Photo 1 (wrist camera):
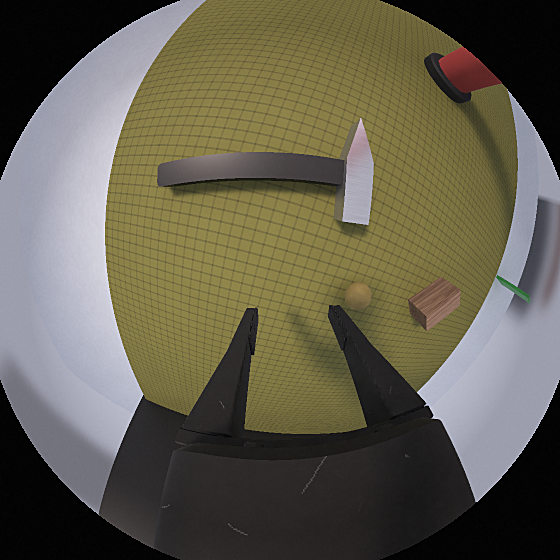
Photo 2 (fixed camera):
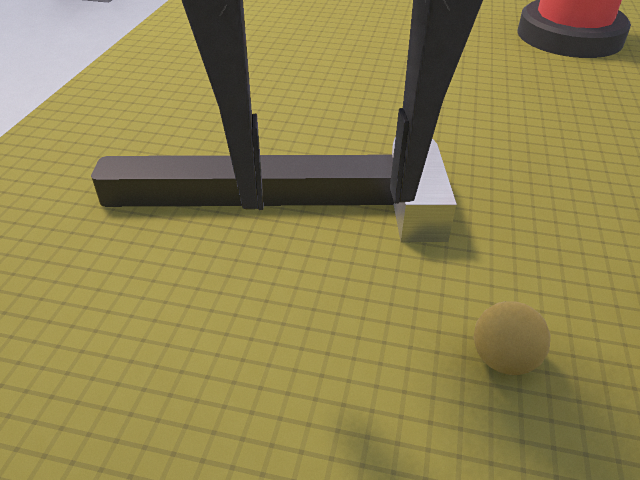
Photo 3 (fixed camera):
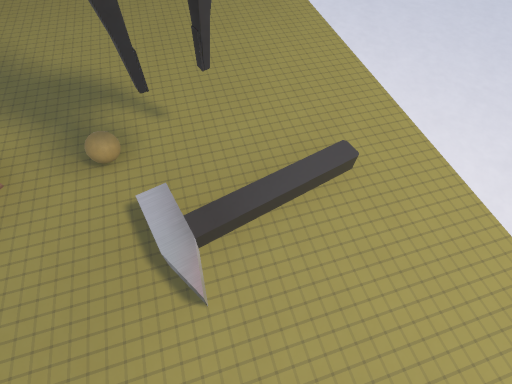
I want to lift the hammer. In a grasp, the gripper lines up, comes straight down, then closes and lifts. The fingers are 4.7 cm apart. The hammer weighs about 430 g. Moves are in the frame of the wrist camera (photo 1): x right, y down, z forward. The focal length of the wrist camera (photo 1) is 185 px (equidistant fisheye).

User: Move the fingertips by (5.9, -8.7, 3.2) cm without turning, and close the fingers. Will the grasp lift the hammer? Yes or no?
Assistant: Yes

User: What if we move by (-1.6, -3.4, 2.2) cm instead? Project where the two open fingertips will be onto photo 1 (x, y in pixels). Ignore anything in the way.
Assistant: (241, 264) and (301, 263)

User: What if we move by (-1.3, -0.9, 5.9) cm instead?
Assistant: (252, 292) and (300, 291)
